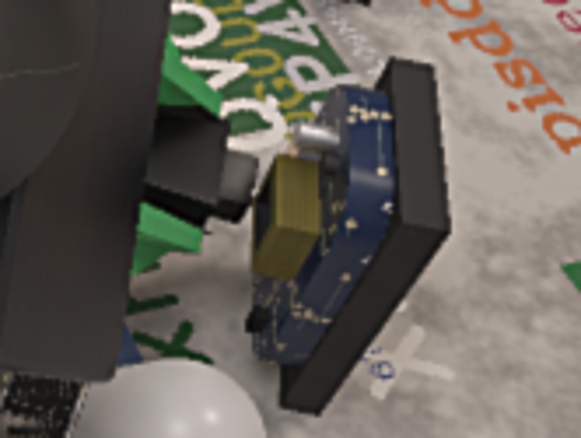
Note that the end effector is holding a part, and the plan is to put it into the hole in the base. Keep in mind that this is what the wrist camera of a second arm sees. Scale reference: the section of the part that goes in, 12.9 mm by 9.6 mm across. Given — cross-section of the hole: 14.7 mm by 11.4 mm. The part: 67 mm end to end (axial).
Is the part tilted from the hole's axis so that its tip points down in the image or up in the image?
Down
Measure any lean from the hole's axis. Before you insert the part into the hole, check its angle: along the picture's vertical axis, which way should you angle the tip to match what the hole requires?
Up
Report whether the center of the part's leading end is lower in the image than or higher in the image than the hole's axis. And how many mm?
4.0 mm higher
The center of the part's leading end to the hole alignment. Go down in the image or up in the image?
Down
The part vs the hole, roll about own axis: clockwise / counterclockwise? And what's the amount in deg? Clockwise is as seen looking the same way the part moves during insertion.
Unclear from this view: somewhere between 24° clockwise and 5° counterclockwise. A closer look or another angle would help.
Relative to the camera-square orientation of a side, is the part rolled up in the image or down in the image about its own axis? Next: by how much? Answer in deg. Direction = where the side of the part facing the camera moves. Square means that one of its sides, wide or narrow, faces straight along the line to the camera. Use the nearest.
Unclear from this view: probably between 45° up and 17° up. I'd look again from closer, or from another side.
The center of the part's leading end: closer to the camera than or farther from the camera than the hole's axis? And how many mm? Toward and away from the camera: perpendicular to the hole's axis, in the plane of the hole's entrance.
Can't tell exactly from this view: somewhere between 1.0 mm closer and 13.0 mm farther. I'd look again from closer, or from another side.
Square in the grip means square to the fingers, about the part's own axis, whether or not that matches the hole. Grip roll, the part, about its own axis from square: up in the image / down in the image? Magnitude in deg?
Hard to tell from this view: probably between 46° up and 17° up. I'd look again from closer, or from another side.
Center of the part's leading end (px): (249, 191)
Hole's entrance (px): (263, 212)
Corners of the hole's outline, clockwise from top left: (272, 170), (271, 222), (254, 254), (255, 203)
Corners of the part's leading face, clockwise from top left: (259, 158), (252, 204), (240, 223), (247, 178)
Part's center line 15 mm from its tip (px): (184, 174)
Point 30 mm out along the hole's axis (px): (127, 183)
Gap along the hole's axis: 1.8 mm
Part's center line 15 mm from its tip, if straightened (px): (183, 177)
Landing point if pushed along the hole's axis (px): (257, 193)
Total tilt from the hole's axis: 4°
